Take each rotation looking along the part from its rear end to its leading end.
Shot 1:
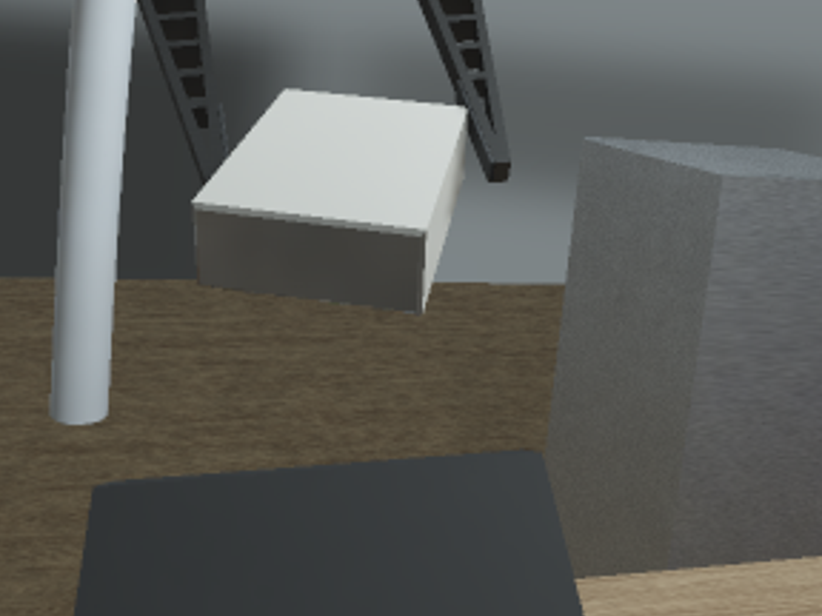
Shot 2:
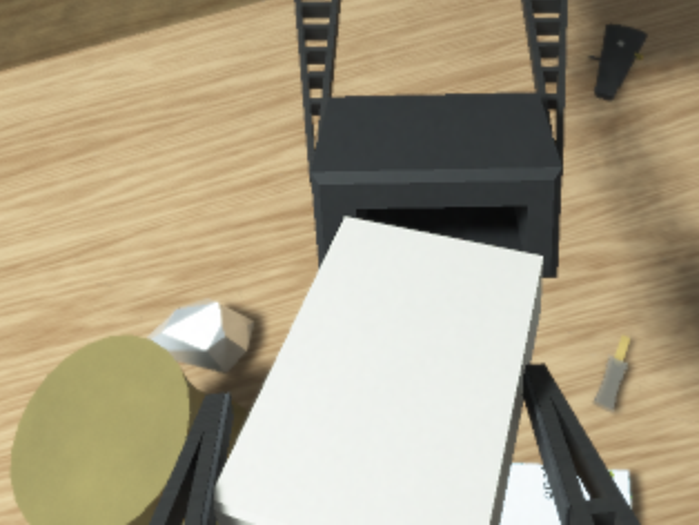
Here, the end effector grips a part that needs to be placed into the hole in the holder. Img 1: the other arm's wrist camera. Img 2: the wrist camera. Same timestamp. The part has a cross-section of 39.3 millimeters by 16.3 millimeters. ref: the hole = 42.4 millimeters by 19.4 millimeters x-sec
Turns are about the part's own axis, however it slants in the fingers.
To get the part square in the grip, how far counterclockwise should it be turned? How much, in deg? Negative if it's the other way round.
-4
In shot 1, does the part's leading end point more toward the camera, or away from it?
Toward
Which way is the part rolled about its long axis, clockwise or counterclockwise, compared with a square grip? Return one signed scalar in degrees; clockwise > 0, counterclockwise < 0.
-4
